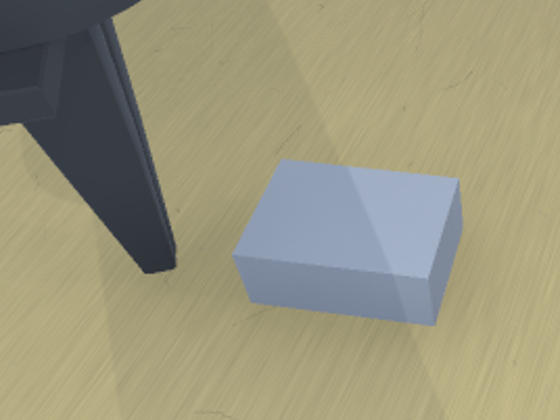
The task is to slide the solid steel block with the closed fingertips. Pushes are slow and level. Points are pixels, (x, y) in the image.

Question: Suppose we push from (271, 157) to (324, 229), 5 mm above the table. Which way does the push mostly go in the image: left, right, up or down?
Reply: down

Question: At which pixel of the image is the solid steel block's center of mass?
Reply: (355, 240)

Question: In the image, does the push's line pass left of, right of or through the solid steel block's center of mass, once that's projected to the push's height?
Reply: Left of it

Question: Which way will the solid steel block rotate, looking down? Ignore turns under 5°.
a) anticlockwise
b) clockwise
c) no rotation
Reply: a
